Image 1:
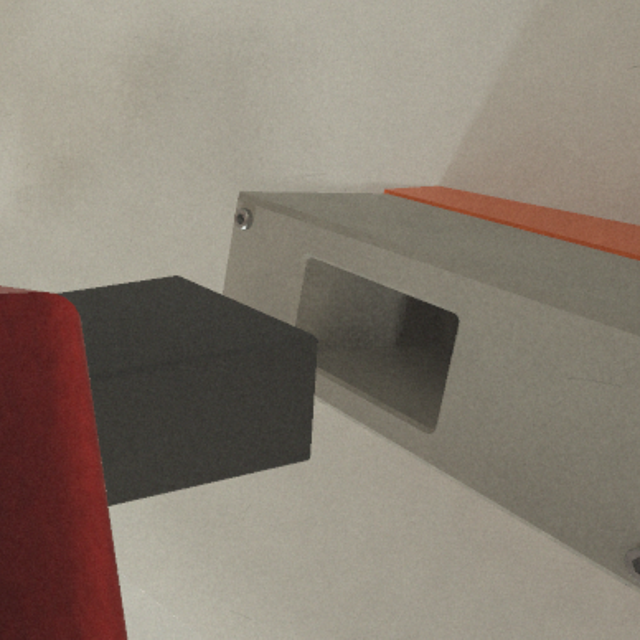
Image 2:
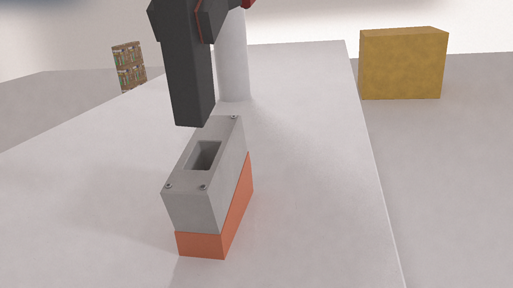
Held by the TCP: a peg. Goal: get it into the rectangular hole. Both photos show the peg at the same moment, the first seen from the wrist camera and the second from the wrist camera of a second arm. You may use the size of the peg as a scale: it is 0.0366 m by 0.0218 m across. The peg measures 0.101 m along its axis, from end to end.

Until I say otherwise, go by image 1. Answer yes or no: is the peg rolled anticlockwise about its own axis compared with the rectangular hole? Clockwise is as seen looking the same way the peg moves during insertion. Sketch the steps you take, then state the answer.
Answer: Across its leading end, its midline runs from (238, 409) to (243, 306)
Matched to the rectangular hole, that would run from (237, 408) to (244, 307)
So it's rolled about 2° anticlockwise
Answer: yes
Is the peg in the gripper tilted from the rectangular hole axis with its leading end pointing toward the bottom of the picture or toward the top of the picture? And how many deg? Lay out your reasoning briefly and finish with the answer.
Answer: Leading end at (240, 358)
20 mm back along its center line: (144, 376)
If it were straight, that would be at (142, 363)
The difference has a component of 13.5 px toward the bottom of the picture
At about 5.9 px/mm, that's 13.5 / 5.9 = 2.3 mm
Its back end leans asin(2.3 / 20) = 7° that way, so its leading end points toward the top of the picture
Answer: up, 7°
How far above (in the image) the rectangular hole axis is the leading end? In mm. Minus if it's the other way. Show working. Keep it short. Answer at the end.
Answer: Leading end at (240, 358), rectangular hole at (362, 336)
Gap along the axis ≈ 33.6 mm
Pushed straight in, it lands at (391, 351)
Its miss has a component of 17.0 px toward the bottom of the picture
Scale that way ≈ 5.28 px/mm
Offset = 17.0 / 5.28 = 3.2 mm
Answer: -3.2
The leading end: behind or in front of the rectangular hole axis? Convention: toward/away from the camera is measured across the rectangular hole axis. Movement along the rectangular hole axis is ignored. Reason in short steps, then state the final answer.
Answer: Image 1: leading end at (240, 358), rectangular hole at (362, 336)
Image 2: leading end at (196, 115), rectangular hole at (202, 154)
Let g be the gap along the axis, d the offset away from image 1's camera, and s the offset downward in image 1
s ≈ 3.2 mm
In image 1 it looks 19.6 mm out along the axis: 0.72 g + 0.7 d - 0.01 s = 19.6
In image 2 it looks 30.7 mm out along the axis: 0.8 g - 0.59 d - 0.04 s = 30.7
Solving: g = 33.7 mm, d = -6.6 mm
Answer: in front
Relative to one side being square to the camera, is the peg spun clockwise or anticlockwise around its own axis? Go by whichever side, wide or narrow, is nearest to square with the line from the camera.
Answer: clockwise
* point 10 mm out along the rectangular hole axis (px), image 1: (320, 337)
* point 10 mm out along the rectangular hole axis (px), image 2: (200, 144)
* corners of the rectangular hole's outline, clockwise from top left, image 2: (197, 140), (221, 140), (208, 169), (182, 168)
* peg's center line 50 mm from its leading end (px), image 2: (188, 52)
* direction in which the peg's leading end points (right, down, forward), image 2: [0.01, 0.81, 0.59]
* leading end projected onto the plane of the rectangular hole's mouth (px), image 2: (205, 148)
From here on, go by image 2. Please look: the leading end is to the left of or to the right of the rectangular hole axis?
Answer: right
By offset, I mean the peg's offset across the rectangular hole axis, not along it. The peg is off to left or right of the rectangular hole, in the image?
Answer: Right
